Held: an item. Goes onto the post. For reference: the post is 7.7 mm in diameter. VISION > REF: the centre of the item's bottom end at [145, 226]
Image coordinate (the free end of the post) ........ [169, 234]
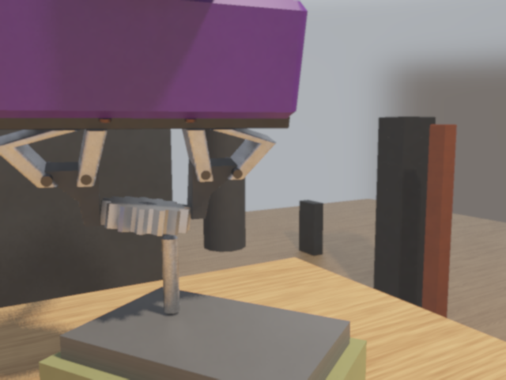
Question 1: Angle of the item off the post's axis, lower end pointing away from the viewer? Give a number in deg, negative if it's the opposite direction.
-1
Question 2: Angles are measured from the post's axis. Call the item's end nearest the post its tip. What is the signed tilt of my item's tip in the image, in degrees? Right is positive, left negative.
-8°
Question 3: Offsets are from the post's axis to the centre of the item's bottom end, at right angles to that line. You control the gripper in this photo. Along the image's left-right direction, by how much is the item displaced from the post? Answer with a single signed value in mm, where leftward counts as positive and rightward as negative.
+11.1 mm
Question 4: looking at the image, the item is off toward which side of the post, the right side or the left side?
the left side
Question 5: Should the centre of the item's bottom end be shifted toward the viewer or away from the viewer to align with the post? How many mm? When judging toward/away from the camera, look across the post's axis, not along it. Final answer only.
1.9 mm away
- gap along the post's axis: 5.1 mm
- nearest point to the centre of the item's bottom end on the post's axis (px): [169, 224]
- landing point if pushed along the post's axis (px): [145, 236]
